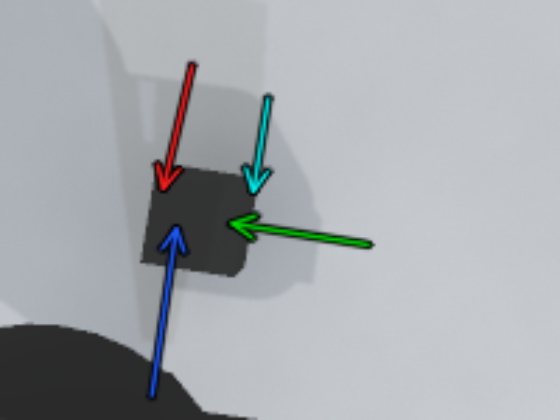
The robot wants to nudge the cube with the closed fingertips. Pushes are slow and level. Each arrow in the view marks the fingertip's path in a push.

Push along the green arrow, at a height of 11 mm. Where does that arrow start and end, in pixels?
From (369, 244) to (232, 223)

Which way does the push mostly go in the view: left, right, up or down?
left

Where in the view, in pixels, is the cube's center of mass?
(201, 219)

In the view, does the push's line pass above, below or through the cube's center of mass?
Through it

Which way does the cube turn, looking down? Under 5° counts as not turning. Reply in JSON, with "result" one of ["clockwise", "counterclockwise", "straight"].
{"result": "straight"}
